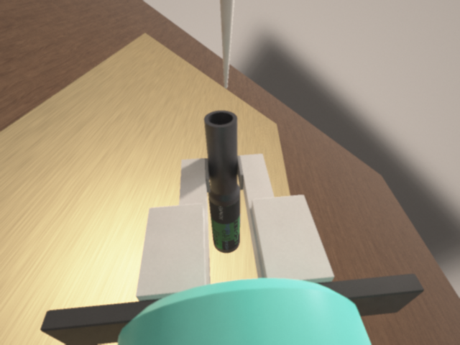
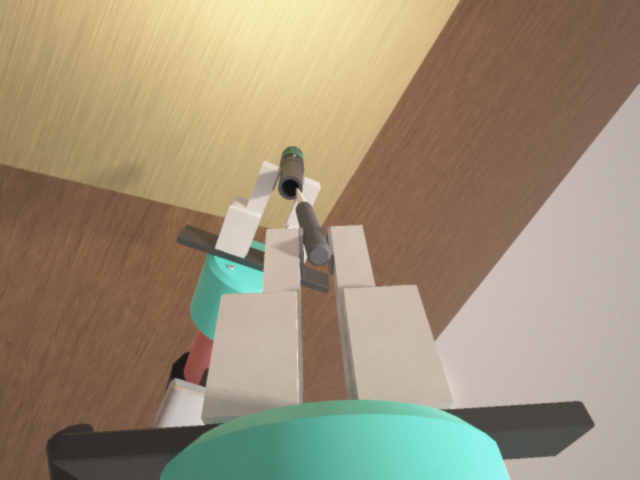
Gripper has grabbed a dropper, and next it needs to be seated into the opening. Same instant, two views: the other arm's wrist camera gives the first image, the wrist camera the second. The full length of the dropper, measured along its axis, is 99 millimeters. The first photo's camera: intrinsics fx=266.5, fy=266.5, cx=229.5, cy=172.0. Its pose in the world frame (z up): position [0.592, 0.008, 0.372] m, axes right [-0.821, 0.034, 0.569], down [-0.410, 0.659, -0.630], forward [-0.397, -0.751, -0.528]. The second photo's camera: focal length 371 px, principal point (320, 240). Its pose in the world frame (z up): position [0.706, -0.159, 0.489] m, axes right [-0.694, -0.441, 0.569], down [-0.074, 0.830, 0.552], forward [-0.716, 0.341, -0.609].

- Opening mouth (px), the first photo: (220, 118)
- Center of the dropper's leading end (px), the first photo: (225, 87)
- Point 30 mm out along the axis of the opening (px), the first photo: (217, 48)
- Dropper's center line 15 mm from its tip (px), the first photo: (226, 50)
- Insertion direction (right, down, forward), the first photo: [0.02, 0.75, 0.66]
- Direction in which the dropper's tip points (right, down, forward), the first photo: [-0.02, 0.80, 0.60]
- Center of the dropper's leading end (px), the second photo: (297, 189)
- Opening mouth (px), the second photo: (290, 188)
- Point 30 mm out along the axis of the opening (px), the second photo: (289, 203)
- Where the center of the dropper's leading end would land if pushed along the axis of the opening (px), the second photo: (297, 183)
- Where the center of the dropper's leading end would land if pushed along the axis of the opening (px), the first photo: (226, 113)
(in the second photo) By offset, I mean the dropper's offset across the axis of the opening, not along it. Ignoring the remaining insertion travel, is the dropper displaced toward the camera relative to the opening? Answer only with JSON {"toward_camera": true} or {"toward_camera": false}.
{"toward_camera": true}
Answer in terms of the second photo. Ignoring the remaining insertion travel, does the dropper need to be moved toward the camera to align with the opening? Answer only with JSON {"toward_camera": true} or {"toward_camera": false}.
{"toward_camera": false}
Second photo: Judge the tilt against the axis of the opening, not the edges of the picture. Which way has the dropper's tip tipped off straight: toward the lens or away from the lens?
Away from the lens, by 3°.
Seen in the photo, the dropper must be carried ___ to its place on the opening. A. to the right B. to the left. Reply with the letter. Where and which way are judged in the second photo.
B
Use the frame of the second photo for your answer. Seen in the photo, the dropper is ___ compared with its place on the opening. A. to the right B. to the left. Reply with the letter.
A
